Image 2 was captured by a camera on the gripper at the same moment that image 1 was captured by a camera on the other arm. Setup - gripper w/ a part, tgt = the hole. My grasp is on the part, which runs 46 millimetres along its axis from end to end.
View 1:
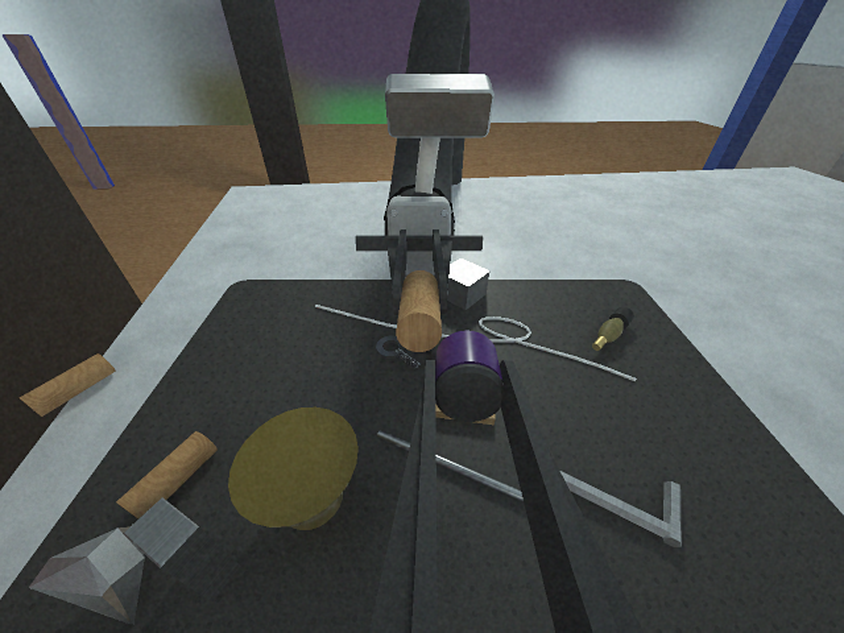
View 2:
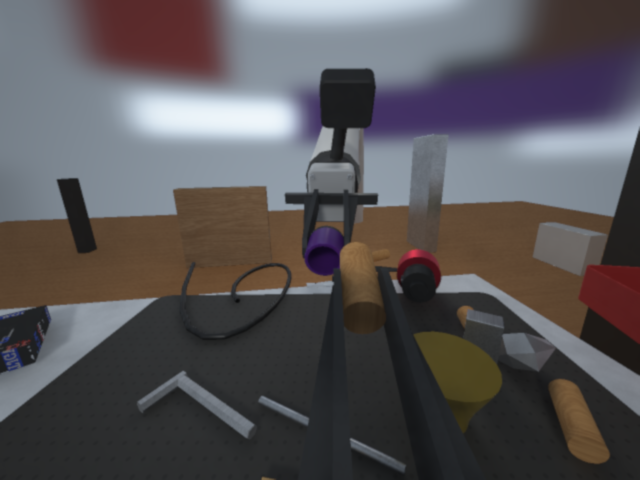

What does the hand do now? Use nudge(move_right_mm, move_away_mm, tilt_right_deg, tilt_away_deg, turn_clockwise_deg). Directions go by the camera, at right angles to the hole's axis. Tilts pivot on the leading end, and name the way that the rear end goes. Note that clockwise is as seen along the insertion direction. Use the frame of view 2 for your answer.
nudge(-18.2, 8.1, -3, 0, 0)
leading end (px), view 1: [419, 333]
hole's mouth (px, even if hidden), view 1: [466, 356]
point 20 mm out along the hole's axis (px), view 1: [464, 330]
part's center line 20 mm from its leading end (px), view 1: [419, 309]
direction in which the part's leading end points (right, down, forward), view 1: [0.02, 0.45, -0.89]
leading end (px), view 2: [355, 256]
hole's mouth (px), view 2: [323, 260]
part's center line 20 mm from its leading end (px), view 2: [358, 278]
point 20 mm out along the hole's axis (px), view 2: [319, 281]
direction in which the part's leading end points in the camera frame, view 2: [0.03, -0.47, 0.88]
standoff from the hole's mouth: 4.9 mm
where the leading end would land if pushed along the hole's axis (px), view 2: [355, 251]
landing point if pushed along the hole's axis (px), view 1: [418, 339]
